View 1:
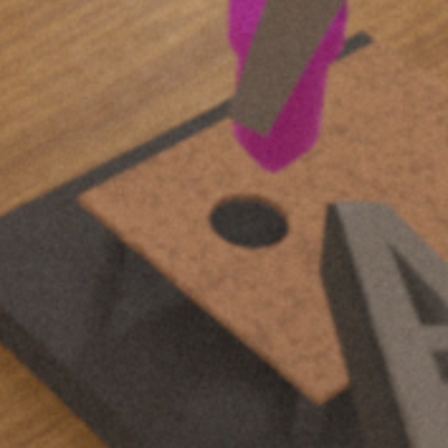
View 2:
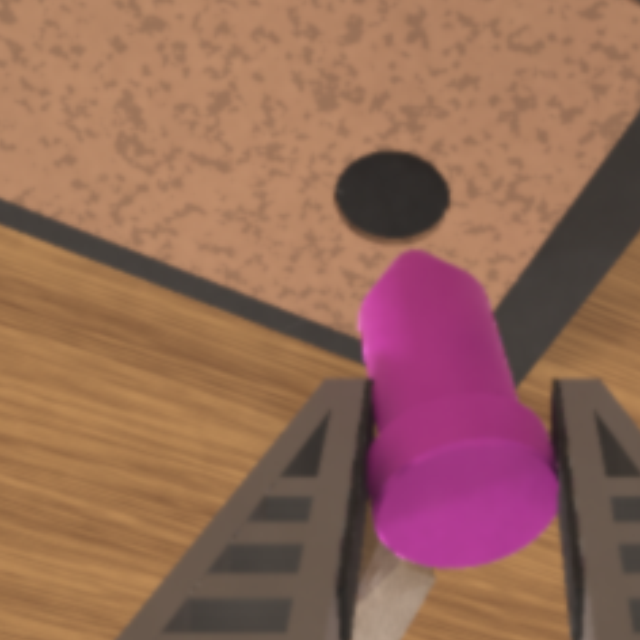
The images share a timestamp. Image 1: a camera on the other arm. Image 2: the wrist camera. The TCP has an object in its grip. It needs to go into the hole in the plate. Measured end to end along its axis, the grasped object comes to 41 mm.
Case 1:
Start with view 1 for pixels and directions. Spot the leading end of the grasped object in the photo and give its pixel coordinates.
(272, 161)

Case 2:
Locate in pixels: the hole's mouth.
(249, 220)

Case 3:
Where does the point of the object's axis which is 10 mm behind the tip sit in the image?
(276, 126)

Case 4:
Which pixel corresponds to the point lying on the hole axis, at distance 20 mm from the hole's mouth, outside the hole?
(261, 142)

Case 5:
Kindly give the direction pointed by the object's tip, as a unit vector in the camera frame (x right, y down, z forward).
[0.04, 0.64, 0.76]

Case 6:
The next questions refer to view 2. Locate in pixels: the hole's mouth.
(392, 199)

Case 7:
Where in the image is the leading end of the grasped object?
(413, 266)

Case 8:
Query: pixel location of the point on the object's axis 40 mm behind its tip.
(468, 502)

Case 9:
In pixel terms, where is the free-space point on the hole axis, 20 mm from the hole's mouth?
(385, 290)

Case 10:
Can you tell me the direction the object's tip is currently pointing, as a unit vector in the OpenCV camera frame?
[-0.18, -0.66, 0.73]

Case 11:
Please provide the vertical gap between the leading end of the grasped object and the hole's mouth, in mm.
19.4 mm

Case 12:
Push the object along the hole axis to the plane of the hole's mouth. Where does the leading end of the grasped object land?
(417, 179)

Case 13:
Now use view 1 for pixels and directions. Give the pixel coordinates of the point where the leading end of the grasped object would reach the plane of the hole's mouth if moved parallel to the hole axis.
(260, 236)

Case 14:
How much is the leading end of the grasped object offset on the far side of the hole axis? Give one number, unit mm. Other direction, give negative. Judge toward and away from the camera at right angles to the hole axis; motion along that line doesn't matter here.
-4.2

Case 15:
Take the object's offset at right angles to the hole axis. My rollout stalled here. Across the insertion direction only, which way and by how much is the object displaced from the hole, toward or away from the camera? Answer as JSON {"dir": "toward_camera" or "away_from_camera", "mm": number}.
{"dir": "toward_camera", "mm": 4.2}

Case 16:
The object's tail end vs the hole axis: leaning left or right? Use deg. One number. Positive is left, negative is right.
2

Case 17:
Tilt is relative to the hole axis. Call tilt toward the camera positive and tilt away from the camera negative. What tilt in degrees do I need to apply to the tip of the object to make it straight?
+10°

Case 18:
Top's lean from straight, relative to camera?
10° toward the camera.
